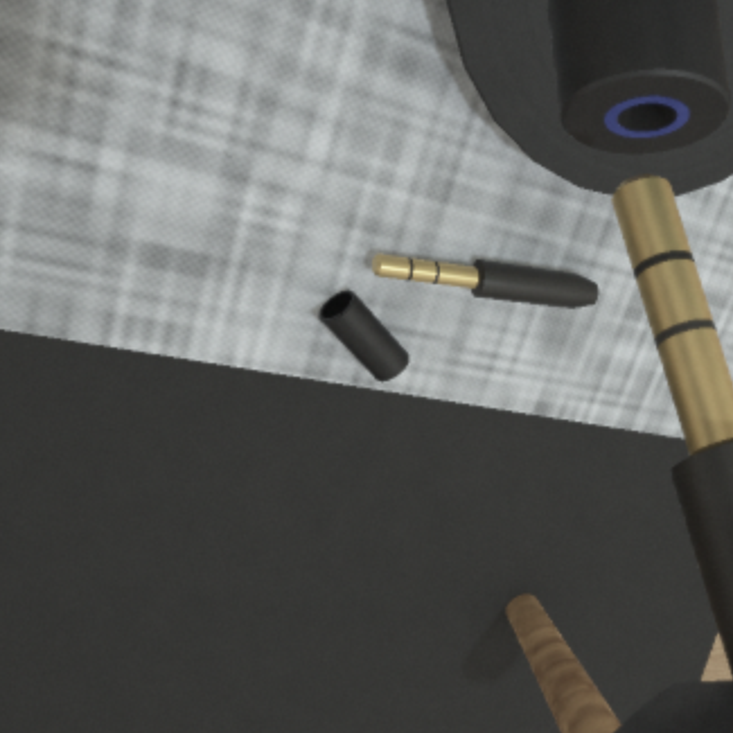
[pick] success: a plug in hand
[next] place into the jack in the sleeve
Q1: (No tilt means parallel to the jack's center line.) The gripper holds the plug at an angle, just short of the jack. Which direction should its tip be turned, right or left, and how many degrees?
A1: Right, 9.6 degrees
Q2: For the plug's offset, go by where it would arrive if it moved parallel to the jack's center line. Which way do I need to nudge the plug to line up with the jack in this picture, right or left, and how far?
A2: Right, 1.8 mm
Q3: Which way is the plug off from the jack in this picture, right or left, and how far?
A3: Left, 1.8 mm
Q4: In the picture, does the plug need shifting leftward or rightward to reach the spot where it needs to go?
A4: It needs shifting rightward.
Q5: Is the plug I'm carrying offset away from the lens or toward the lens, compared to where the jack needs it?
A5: It's offset toward the lens.
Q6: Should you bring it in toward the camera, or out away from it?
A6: Out away from it
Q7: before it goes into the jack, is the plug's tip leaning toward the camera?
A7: no
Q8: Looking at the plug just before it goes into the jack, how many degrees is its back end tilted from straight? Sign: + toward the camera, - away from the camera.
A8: +2.5°
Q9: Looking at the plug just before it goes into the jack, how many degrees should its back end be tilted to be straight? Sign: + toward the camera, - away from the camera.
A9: -2.5°
